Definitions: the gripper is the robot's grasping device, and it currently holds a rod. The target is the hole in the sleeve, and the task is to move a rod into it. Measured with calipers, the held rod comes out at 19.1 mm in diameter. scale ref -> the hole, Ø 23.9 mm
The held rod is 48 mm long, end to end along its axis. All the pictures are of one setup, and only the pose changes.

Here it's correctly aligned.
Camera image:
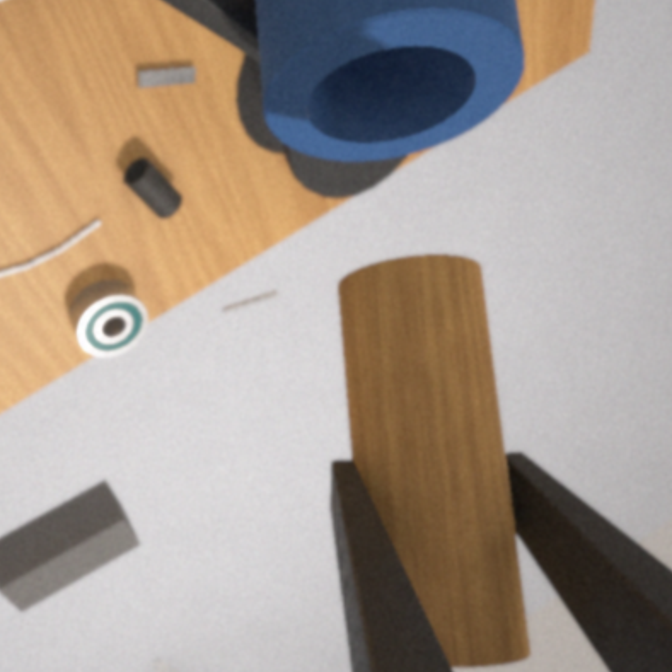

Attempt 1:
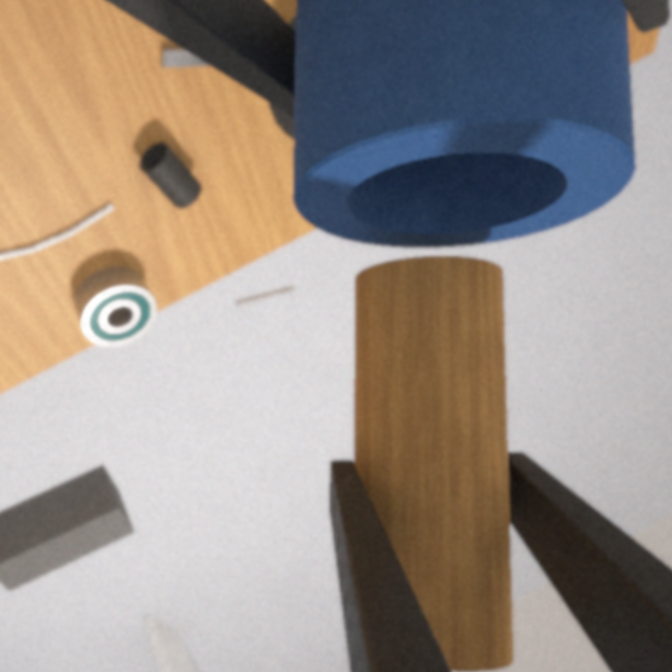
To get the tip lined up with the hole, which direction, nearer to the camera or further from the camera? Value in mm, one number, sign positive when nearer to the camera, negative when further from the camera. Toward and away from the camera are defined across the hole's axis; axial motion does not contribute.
14.1
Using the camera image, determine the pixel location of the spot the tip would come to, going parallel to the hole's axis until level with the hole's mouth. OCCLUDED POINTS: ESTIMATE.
[426, 240]
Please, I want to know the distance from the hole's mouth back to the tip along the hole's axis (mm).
5.2 mm

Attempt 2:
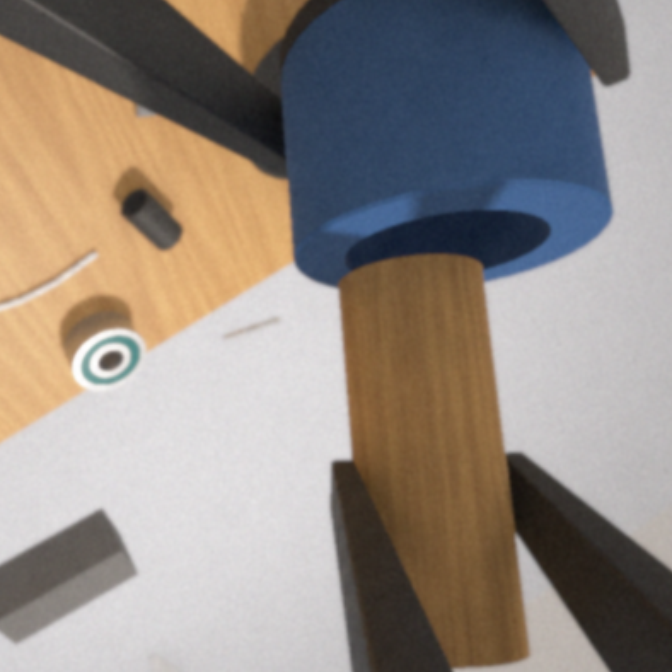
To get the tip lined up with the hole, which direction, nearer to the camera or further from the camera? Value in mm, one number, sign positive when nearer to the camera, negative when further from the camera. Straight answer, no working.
9.5
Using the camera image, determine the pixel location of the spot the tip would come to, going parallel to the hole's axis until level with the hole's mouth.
[408, 277]
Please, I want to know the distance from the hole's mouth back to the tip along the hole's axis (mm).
0.3 mm

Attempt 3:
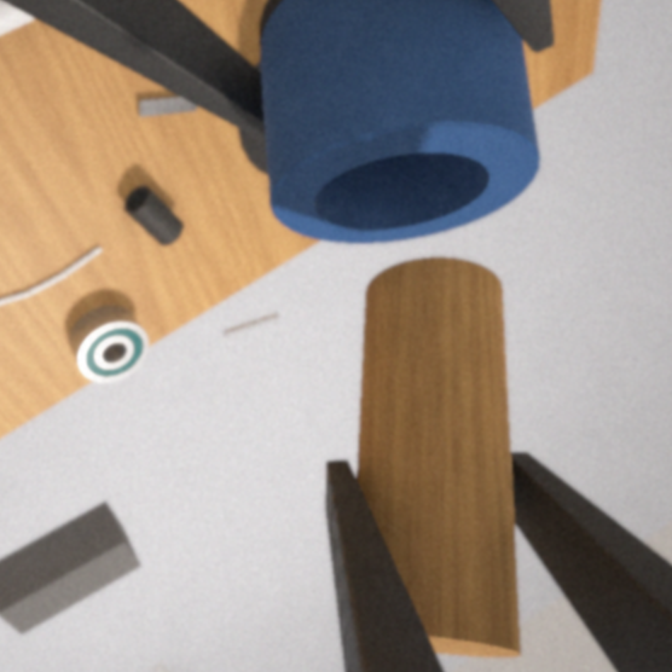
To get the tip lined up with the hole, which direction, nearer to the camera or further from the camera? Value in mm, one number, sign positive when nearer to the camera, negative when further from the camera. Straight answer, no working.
7.2
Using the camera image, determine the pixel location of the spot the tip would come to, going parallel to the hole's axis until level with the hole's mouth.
[422, 211]
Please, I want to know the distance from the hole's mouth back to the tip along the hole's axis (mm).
13.0 mm

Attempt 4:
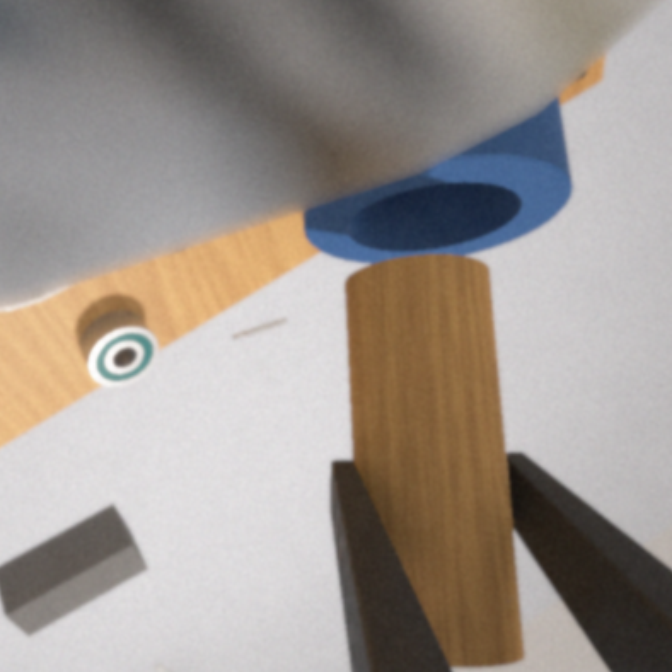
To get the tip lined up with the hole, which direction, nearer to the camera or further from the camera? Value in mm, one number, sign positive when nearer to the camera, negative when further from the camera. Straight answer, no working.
-3.9
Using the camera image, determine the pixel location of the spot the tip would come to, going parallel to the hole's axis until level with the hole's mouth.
[408, 213]
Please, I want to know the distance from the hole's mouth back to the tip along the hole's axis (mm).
9.6 mm

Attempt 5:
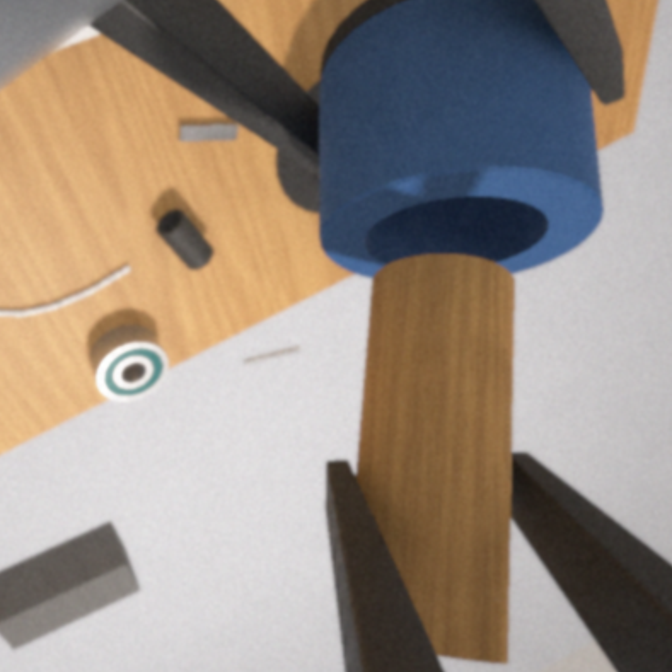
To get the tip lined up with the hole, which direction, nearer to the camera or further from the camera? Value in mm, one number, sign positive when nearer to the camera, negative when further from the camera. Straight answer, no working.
2.7
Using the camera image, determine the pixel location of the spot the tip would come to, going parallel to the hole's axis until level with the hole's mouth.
[439, 247]
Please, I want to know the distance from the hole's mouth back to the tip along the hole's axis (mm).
5.8 mm
